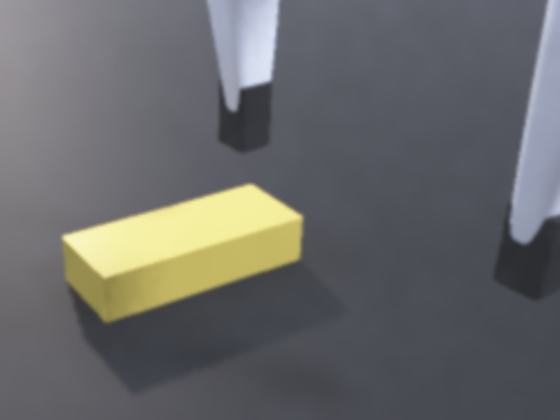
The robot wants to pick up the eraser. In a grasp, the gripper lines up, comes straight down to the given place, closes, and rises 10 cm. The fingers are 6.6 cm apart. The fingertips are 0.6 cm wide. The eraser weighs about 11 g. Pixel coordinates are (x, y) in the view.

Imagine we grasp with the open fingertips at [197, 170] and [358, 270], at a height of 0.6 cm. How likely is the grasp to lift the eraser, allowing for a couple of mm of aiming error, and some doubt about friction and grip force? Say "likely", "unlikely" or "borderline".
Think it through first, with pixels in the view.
Way in: clear.
The fingers overlap it by 0.5 cm from their tips.
Width at the pads: 2.0 cm
Once gripped, the pads press on it head-on.
Weight: about 11 g
Center of mass: [184, 248], 2.6 cm horizontally from the middle of where it's gripped
The pads can hold that.
Answer: likely
